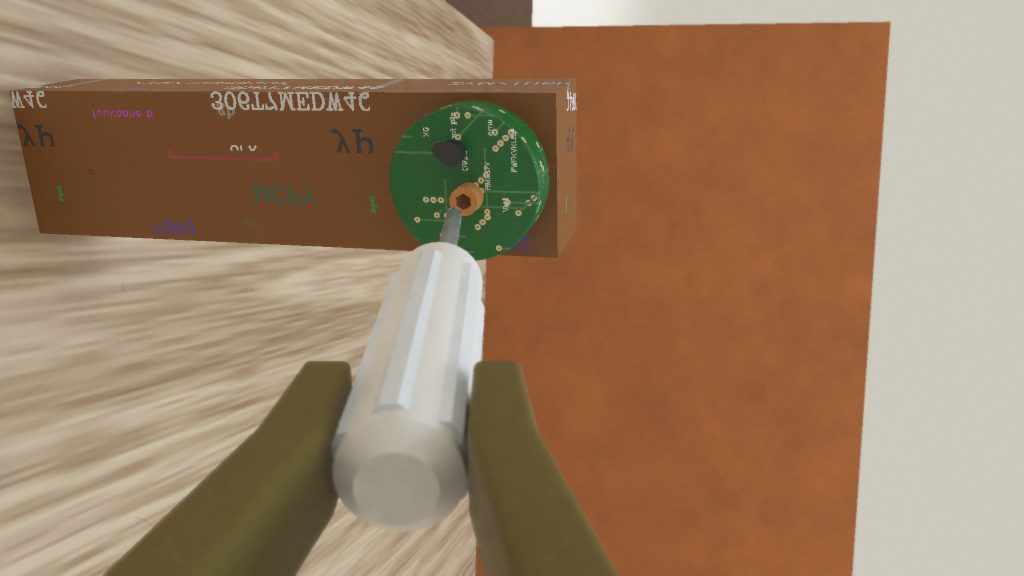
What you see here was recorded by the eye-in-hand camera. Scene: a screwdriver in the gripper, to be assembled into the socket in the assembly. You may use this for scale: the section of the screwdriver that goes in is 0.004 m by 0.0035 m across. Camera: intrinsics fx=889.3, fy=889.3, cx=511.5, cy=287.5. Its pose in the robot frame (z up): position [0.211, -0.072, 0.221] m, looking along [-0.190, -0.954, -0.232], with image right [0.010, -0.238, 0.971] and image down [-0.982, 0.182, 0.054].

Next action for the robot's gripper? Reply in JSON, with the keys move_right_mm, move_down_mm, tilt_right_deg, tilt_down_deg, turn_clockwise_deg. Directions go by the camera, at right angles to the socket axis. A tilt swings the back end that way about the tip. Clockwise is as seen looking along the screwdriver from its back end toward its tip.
{"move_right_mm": -3.8, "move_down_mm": 2.2, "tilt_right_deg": -14, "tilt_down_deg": -1, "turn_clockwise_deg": -2}

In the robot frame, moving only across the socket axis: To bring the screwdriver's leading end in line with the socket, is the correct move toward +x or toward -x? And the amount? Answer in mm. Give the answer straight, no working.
2.1 mm -x

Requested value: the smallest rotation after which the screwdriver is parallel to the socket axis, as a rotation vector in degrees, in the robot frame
[-13, -2, -2]

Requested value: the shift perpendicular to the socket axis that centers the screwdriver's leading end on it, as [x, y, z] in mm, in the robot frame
[-2.1, -0.3, -3.9]

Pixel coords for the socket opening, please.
(463, 201)

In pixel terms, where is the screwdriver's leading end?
(454, 214)

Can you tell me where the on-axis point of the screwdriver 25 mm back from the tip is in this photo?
(447, 248)

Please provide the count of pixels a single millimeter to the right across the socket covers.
3.6

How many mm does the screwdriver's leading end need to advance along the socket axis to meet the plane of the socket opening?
20.5 mm

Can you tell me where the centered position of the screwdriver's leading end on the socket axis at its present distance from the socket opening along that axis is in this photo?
(439, 222)

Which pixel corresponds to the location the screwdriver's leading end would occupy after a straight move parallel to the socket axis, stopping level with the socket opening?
(477, 194)
